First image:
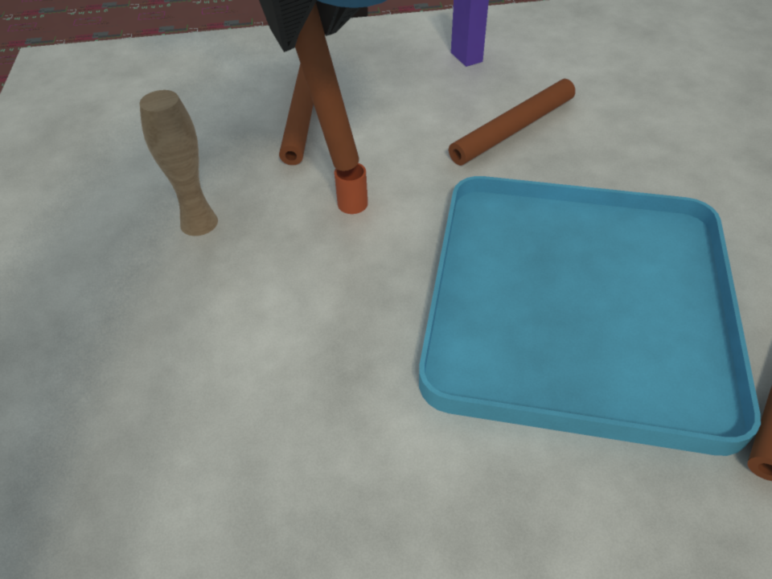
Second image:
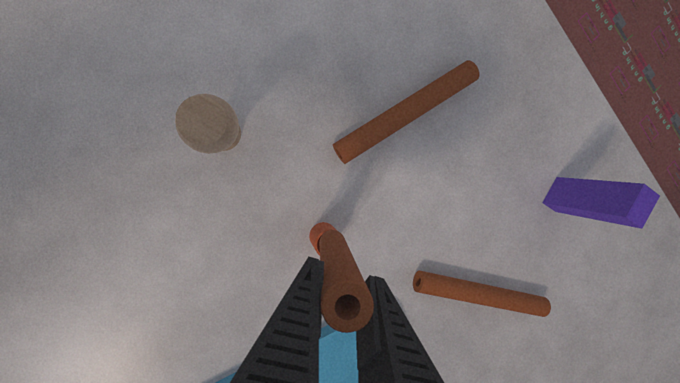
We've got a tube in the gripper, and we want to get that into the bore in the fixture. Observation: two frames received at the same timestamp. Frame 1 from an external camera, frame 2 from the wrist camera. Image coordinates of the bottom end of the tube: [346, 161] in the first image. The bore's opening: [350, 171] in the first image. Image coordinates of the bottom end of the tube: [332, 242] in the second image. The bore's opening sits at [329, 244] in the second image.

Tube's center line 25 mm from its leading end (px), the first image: [336, 129]
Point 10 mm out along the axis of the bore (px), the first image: [349, 158]
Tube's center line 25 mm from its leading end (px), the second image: [334, 250]
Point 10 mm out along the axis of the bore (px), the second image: [332, 248]
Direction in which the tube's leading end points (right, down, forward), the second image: [-0.06, -0.03, 1.00]
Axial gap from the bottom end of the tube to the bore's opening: 6.7 mm
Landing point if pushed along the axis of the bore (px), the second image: [330, 240]
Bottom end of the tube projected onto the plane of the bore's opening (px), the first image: [346, 169]
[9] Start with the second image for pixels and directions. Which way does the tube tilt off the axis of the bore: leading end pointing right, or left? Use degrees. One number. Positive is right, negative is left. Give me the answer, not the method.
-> 9
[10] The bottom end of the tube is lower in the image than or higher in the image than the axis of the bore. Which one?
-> Higher
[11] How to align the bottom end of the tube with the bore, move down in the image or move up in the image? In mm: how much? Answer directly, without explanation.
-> 2.8 mm down
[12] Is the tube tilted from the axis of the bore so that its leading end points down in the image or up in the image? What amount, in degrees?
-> 4 degrees down
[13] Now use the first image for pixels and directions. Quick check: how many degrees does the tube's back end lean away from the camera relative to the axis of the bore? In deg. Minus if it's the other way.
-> -4
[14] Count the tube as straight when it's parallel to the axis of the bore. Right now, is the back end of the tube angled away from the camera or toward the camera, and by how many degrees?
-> Toward the camera, 4 degrees
